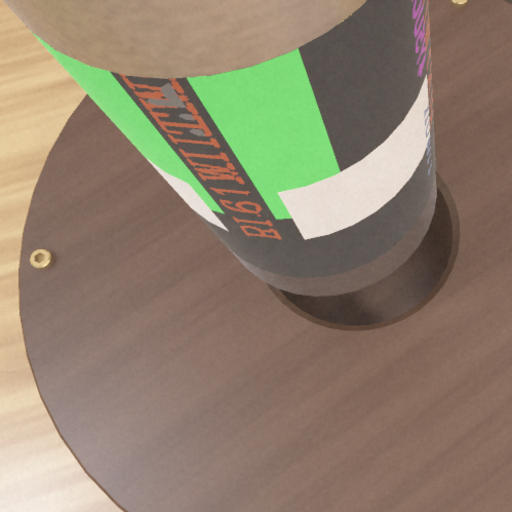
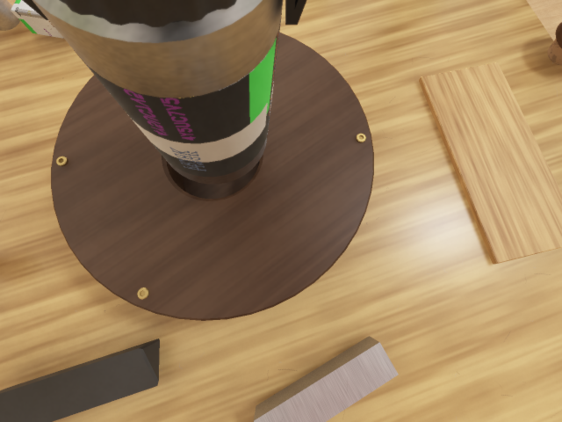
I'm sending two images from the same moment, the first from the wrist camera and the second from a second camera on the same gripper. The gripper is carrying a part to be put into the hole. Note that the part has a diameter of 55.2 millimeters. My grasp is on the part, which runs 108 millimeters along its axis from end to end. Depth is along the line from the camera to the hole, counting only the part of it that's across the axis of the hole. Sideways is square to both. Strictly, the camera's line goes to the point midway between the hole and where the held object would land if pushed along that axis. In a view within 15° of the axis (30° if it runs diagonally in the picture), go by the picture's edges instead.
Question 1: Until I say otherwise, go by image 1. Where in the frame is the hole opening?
(356, 230)
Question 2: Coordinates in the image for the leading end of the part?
(329, 197)
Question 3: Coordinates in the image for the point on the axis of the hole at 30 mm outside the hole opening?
(347, 182)
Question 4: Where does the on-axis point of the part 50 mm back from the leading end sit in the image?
(270, 54)
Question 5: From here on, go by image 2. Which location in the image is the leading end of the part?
(214, 134)
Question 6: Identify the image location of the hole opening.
(212, 152)
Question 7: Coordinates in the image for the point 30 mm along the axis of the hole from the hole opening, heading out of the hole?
(199, 125)
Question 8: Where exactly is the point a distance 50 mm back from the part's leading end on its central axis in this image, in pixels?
(195, 70)
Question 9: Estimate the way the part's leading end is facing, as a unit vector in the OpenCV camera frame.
[-0.10, 0.18, 0.98]
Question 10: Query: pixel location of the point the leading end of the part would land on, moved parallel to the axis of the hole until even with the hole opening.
(222, 152)
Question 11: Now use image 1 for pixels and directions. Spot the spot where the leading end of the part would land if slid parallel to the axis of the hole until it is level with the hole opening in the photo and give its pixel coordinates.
(338, 229)
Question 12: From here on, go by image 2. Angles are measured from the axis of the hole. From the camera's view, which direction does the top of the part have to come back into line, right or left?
Left
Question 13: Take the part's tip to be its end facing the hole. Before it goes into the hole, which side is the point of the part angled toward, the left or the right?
It's angled toward the left.
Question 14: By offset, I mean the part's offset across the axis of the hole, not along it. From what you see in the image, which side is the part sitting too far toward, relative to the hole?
The right
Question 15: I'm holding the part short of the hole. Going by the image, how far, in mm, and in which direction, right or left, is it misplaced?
4.9 mm, right
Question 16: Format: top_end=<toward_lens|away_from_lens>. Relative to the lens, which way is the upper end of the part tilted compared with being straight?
top_end=toward_lens
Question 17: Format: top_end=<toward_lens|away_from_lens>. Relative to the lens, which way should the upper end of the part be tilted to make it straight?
top_end=away_from_lens
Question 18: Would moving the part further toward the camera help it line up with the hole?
No
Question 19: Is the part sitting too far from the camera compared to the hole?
No
